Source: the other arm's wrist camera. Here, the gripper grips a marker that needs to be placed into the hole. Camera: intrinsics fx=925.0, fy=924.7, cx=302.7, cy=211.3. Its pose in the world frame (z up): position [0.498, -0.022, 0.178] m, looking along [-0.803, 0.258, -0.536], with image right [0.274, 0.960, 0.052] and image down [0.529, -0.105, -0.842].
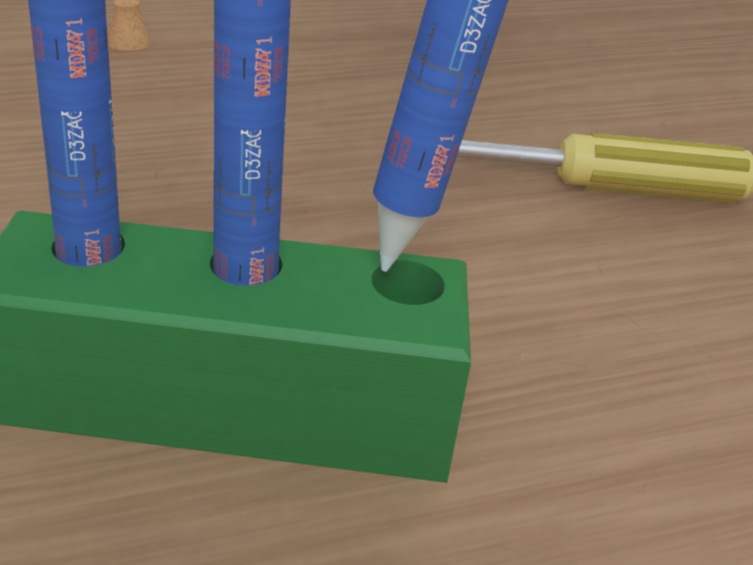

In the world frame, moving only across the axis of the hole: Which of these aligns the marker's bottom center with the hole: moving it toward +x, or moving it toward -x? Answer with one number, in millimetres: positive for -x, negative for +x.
-3.5
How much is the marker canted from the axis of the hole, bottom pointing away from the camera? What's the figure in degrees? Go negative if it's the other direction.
-2
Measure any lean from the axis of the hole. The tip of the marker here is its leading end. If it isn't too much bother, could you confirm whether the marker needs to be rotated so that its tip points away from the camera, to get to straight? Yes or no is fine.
Yes
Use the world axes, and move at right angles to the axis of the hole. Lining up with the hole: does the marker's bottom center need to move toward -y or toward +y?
+y
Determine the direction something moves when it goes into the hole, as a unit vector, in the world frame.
[0.00, 0.00, -1.00]
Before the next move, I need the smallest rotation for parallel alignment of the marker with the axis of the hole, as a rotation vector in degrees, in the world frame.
[8, -2, 0]
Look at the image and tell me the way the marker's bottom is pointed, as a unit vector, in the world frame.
[-0.03, -0.15, -0.99]
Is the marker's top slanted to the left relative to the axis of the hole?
no
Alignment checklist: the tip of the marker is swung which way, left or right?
left
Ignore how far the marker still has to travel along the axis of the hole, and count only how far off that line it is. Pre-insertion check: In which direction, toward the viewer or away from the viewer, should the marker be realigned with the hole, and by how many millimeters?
Toward the viewer, 1.0 mm
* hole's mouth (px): (408, 282)
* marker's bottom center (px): (384, 269)
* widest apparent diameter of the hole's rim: 74 px
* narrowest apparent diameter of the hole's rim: 43 px
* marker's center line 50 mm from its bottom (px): (440, 87)
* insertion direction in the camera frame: [-0.05, 0.84, 0.54]
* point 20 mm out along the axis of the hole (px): (417, 214)
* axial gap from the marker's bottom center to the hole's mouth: 2.1 mm
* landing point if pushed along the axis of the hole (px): (383, 276)
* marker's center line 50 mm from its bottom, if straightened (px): (407, 84)
